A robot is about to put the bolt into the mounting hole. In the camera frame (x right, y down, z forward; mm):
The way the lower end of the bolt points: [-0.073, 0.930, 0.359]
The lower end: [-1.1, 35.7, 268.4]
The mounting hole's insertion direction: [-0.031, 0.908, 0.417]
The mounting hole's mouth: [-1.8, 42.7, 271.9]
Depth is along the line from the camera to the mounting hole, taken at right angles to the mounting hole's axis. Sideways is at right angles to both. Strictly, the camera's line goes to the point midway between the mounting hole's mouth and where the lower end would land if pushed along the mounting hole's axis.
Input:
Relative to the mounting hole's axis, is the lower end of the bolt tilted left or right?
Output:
left
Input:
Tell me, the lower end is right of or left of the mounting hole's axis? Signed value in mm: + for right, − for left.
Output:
+0.5
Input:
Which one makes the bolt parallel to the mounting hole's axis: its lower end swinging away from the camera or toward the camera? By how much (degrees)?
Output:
away, 4°
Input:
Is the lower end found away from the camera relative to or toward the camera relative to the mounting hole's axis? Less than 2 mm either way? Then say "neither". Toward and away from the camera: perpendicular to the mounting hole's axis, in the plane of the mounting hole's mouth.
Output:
neither
